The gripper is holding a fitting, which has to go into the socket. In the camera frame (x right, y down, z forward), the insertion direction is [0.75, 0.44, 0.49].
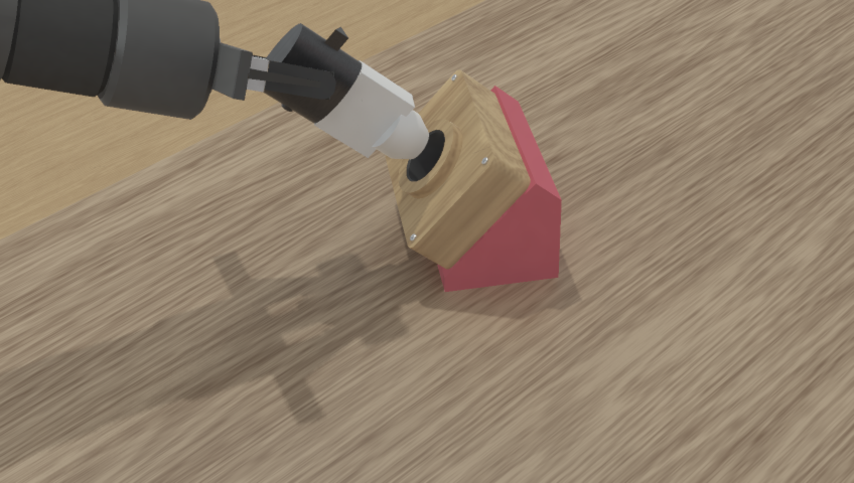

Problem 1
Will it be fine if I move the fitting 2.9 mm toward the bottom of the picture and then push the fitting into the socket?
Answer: Yes. It's already straight, so go ahead.
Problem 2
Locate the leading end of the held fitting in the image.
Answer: [417, 144]
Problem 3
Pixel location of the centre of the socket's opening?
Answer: [425, 155]
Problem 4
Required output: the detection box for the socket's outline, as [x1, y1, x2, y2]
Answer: [407, 131, 443, 180]
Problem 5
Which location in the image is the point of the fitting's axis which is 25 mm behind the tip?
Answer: [381, 121]
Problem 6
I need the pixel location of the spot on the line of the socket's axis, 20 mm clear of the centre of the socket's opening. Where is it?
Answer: [396, 137]
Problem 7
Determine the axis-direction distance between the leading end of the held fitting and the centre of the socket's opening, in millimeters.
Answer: 7.4
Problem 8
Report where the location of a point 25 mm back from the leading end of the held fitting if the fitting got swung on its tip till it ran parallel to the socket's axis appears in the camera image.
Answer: [381, 121]
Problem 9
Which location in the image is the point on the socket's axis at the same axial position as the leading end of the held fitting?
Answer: [414, 148]
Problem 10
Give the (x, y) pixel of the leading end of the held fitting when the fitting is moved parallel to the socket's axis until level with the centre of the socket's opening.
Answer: [428, 150]
